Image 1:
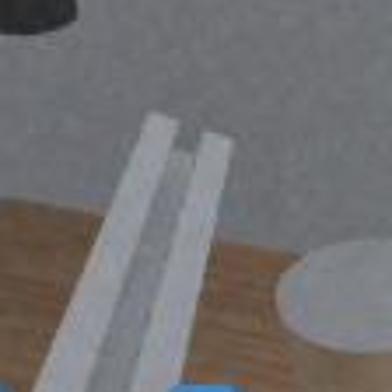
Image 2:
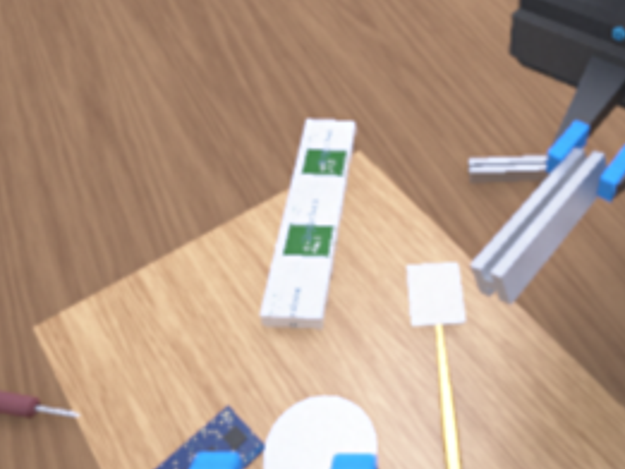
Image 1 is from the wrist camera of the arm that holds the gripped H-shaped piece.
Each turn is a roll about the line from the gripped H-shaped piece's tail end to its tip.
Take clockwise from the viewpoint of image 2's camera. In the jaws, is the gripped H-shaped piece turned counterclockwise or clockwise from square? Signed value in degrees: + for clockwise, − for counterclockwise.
-20
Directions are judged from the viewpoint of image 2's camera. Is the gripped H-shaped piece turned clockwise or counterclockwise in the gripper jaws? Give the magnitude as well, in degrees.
counterclockwise, 20°
